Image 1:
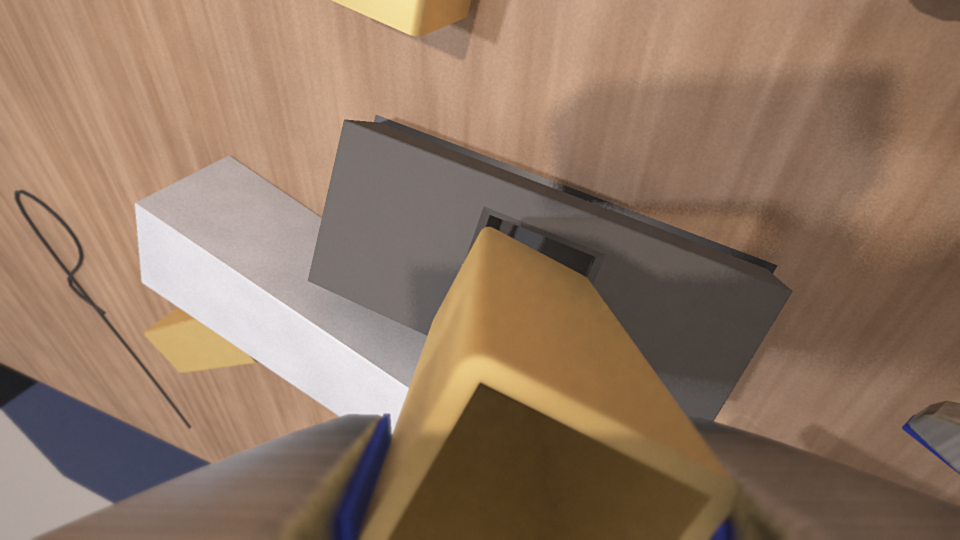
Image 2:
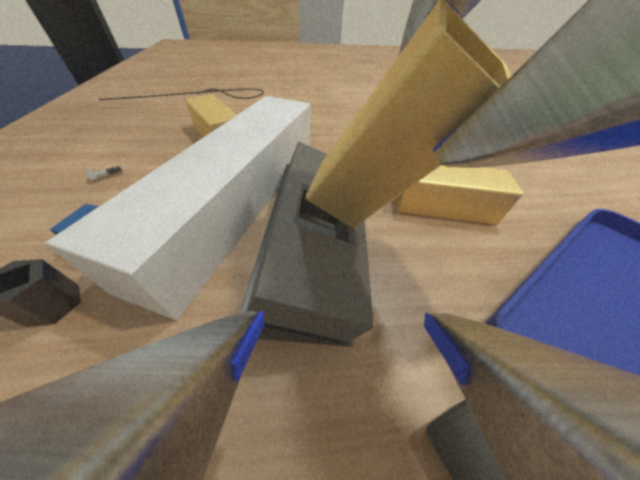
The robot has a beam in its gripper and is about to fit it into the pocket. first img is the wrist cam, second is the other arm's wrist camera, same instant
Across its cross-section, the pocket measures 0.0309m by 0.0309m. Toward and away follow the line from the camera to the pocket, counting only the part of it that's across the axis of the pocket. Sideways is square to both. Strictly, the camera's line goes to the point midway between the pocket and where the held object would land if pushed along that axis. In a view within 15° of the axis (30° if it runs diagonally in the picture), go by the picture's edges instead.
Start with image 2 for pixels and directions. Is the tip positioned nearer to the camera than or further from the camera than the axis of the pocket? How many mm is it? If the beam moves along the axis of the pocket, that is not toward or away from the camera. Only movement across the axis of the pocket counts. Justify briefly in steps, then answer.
Image 2: tip at (338, 193), pocket at (326, 212)
Image 1: tip at (509, 304), pocket at (520, 287)
Let g be the gap along the axis, d the offset away from image 2's camera, and s the offset to the right in image 2
s ≈ 0.0 mm
In image 2 it looks 11.5 mm out along the axis: 0.79 g + 0.61 d = 11.5
In image 1 it looks 0.1 mm across the axis (right is positive): -0.99 d + 0.11 s = 0.1
Solving: g = 14.6 mm, d = -0.1 mm
Answer: nearer, 0.1 mm
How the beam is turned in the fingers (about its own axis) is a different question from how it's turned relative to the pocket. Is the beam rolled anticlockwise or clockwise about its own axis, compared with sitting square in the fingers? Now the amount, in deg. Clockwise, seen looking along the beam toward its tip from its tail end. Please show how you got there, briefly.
Across its tip, its midline runs from (314, 177) to (361, 208)
Square in the fingers, that would run from (313, 189) to (361, 197)
So it's rolled about 29° clockwise
Answer: clockwise, 29 deg
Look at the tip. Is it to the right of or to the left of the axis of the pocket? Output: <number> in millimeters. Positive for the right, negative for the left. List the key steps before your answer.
Tip at (338, 193), pocket at (326, 212)
Gap along the axis ≈ 14.6 mm
Pushed straight in, it lands at (326, 212)
Its miss has a component of 0.1 px to the left
Scale that way ≈ 1.76 px/mm
Offset = 0.1 / 1.76 = 0.1 mm
Answer: -0.1
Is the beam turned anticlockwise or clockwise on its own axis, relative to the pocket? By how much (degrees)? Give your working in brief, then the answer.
Across its tip, its midline runs from (314, 177) to (361, 208)
Matched to the pocket, that would run from (313, 180) to (361, 205)
So it's rolled about 8° clockwise
Answer: clockwise, 8 deg
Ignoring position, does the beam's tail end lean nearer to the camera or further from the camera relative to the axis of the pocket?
nearer
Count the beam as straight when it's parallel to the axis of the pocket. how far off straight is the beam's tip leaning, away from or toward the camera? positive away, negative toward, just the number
+11°
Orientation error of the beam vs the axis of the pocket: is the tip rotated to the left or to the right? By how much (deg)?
left, 9 deg
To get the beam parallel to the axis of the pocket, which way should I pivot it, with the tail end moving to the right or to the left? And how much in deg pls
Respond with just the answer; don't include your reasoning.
left, 9 deg
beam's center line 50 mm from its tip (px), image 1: (520, 411)
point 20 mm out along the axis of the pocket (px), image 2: (343, 185)
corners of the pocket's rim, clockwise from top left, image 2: (304, 186), (350, 204), (351, 241), (297, 221)
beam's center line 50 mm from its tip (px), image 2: (412, 118)
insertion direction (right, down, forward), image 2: [-0.40, 0.59, 0.70]
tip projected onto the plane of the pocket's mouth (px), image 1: (521, 287)
